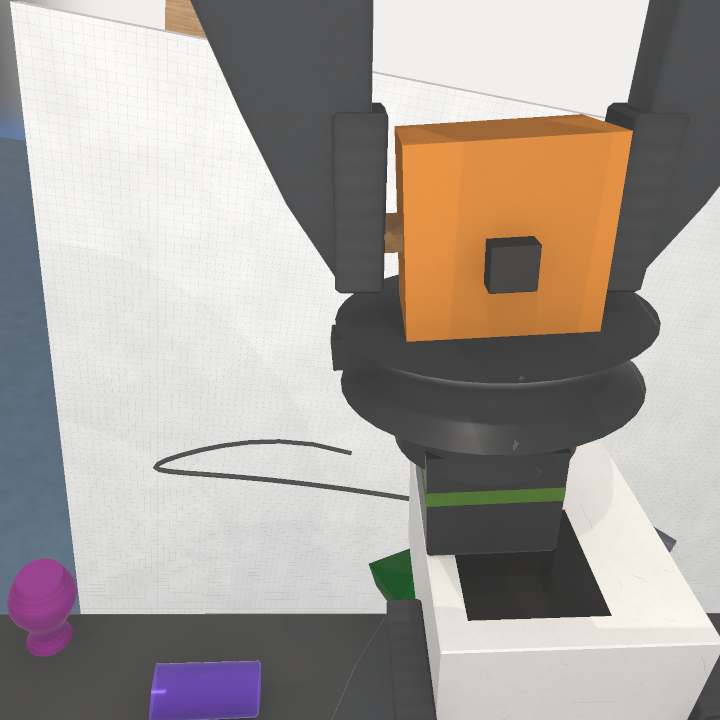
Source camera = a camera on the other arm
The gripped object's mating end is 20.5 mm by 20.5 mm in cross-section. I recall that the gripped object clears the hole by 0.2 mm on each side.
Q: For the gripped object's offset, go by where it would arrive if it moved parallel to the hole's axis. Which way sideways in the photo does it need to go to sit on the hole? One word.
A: right
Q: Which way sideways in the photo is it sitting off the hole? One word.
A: left
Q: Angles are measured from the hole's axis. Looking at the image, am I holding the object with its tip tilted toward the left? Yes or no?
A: No
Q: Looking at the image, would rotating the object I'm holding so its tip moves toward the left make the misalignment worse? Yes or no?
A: No
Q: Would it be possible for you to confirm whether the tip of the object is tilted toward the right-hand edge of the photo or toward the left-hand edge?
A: It is tilted toward the right-hand edge.
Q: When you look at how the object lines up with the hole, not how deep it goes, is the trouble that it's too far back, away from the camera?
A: Yes
